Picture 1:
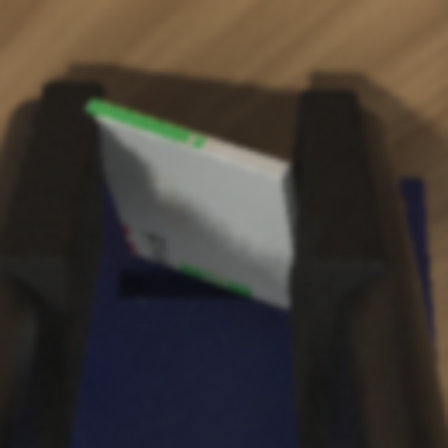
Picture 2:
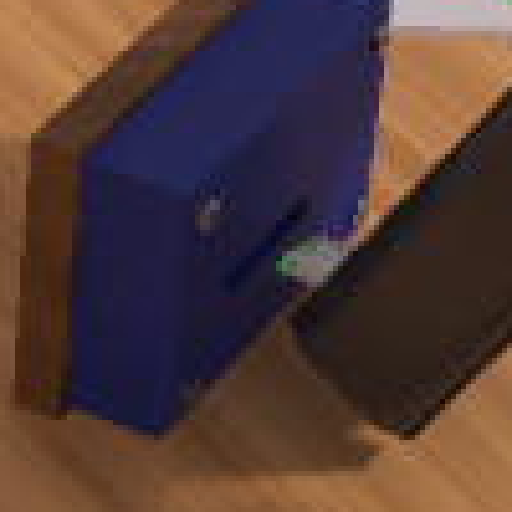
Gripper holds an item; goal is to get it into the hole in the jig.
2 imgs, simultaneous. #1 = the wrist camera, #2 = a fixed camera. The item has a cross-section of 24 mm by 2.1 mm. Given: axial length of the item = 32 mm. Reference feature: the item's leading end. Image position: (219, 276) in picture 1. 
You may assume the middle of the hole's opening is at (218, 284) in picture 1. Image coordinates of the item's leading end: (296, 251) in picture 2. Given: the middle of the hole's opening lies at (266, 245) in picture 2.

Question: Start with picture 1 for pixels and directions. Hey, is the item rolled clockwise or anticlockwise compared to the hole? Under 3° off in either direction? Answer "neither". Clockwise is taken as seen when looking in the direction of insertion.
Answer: Clockwise
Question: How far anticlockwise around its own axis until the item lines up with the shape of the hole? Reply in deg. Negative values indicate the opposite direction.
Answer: 24
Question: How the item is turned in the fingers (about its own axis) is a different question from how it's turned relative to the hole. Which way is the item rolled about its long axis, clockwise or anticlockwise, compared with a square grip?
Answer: Clockwise
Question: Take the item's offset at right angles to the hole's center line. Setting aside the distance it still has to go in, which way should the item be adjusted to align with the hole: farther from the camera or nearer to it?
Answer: Farther
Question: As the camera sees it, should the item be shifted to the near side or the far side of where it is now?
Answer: the far side
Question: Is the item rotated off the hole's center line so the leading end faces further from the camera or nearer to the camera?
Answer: Nearer
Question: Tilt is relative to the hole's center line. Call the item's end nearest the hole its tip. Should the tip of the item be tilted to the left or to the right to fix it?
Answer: The tip should be tilted to the left.
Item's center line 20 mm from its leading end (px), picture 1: (198, 194)
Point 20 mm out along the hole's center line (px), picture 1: (220, 218)
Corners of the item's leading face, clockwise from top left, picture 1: (140, 239), (308, 300), (302, 314), (132, 252)
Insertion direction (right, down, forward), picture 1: [-0.12, 0.61, 0.78]
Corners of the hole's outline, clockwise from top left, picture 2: (308, 191), (305, 215), (224, 300), (226, 277)
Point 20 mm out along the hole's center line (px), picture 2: (397, 292)
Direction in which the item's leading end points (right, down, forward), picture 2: [-0.93, -0.34, 0.10]
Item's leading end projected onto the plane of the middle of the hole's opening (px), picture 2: (267, 241)
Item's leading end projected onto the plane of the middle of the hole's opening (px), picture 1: (218, 289)
